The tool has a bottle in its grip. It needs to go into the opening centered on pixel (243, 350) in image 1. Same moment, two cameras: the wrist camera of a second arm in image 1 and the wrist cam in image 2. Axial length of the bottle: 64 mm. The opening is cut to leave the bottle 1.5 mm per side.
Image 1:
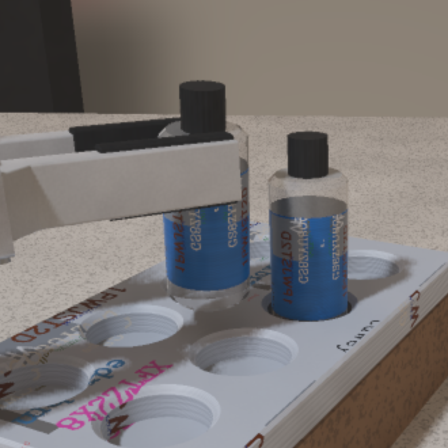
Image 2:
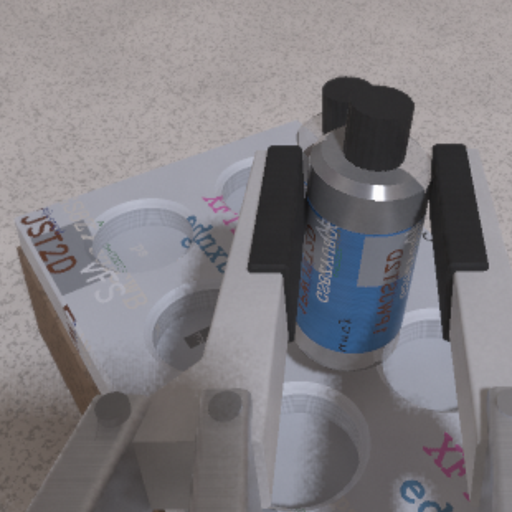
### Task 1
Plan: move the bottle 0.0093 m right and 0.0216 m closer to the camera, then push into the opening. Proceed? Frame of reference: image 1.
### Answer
Not yet. Swing the bottle's back end 5 deg farther from the camera, pivoting on its leading end. Then make that move, and slide it straight in.
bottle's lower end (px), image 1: (209, 295)
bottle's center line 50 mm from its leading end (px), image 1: (203, 137)
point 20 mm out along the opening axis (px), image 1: (240, 287)
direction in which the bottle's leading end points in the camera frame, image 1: [-0.04, 0.88, 0.48]
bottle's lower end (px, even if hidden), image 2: (344, 333)
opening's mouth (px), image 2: (440, 356)
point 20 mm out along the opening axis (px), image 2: (447, 298)
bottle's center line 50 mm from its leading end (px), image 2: (372, 162)
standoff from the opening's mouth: 0.0092 m
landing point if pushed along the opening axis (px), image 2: (343, 360)
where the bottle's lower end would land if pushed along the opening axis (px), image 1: (210, 322)

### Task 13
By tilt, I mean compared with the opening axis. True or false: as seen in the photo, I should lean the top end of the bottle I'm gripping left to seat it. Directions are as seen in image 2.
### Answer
True

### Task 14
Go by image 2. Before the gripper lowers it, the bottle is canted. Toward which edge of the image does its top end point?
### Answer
Right
